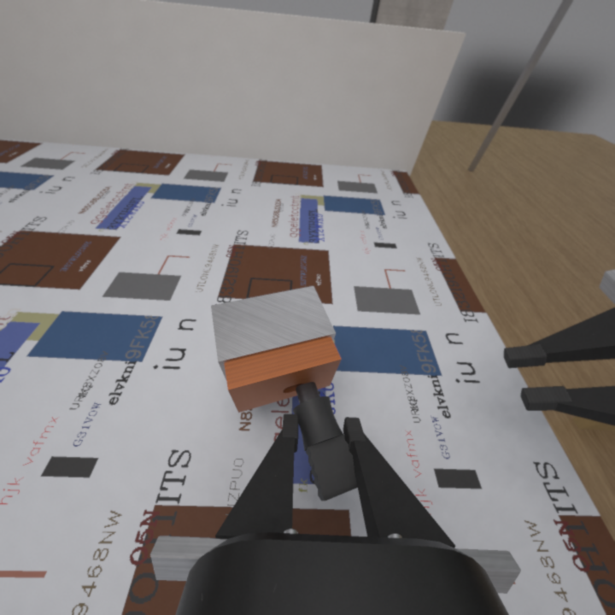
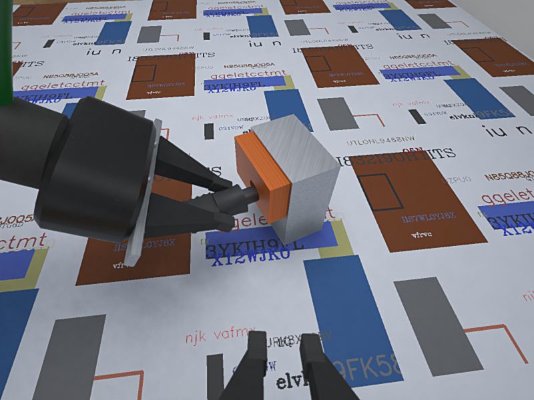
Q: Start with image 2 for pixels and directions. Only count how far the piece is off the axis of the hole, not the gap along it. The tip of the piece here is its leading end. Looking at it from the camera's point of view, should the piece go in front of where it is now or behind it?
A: behind

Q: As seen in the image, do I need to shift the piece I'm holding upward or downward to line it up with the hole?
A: upward

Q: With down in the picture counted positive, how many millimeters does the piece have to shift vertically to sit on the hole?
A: -5 mm

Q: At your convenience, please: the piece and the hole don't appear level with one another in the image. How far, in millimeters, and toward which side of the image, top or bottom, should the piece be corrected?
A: Toward the top, 5 mm
